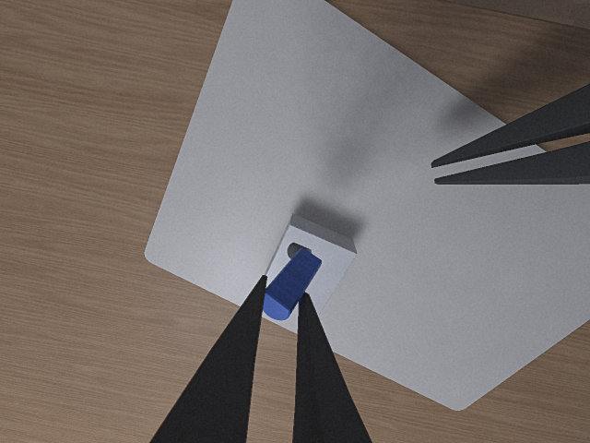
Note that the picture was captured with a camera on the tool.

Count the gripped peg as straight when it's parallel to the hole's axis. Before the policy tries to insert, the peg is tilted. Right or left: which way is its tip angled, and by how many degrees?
Right, 19.7 degrees
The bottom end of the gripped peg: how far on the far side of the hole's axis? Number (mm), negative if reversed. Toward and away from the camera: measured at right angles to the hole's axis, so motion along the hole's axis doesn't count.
-16.2
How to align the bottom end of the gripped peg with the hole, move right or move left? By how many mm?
left, 9.1 mm
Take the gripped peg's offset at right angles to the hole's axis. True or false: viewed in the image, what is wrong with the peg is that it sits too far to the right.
True
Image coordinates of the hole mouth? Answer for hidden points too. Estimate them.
[299, 251]
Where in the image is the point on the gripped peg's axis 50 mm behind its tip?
[280, 298]
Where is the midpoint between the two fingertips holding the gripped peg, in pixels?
[283, 287]
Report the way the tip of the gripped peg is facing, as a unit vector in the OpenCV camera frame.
[0.41, -0.36, 0.84]
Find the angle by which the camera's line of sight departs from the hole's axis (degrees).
28.9 deg
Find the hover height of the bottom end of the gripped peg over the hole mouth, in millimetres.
38.6 mm
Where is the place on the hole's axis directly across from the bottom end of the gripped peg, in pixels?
[296, 274]
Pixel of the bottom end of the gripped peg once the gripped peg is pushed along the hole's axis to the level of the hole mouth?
[310, 237]
